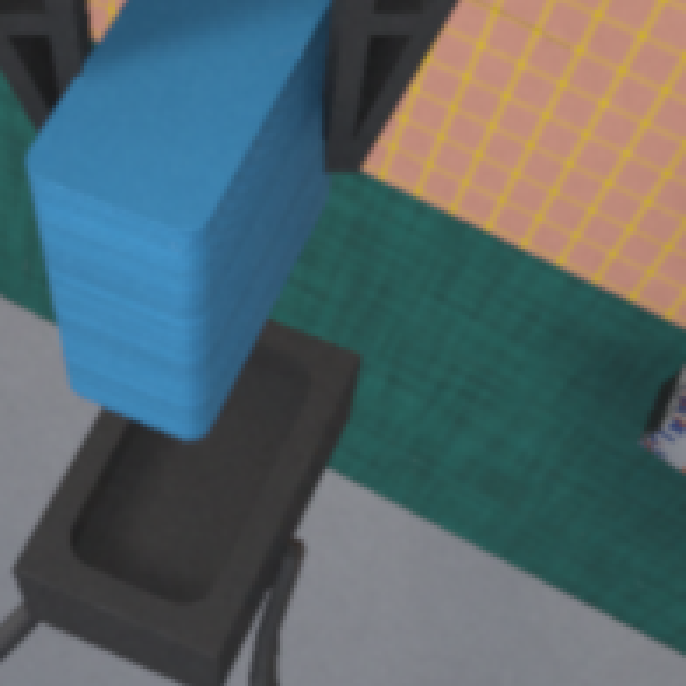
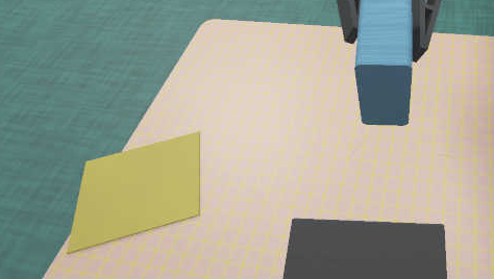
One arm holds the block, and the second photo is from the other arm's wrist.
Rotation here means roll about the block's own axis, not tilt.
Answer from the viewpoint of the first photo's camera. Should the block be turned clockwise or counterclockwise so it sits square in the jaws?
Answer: counterclockwise

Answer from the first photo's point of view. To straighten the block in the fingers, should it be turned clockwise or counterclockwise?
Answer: counterclockwise

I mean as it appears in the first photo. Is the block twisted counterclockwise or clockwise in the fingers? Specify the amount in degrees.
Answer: 25° clockwise

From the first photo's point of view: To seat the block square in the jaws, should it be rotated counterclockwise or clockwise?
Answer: counterclockwise
